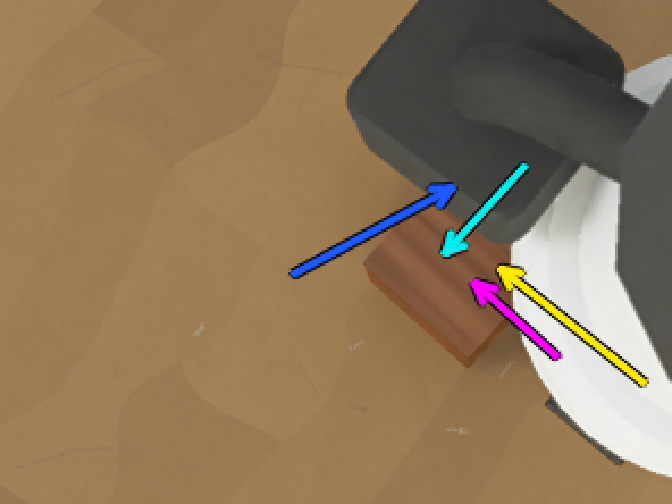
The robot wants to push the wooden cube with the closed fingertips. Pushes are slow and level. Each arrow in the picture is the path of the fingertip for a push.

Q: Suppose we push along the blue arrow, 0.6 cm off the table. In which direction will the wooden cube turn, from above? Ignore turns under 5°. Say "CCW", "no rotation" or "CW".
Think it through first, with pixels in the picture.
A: The push goes from (294, 274) to (451, 188).
In the picture, it goes mostly right.
The center of mass is at (463, 267). Projected to the push's height, it's at (463, 273).
The push's line passes above the center of mass.
Pushing right, above the center of mass, turns it clockwise.
Answer: CW
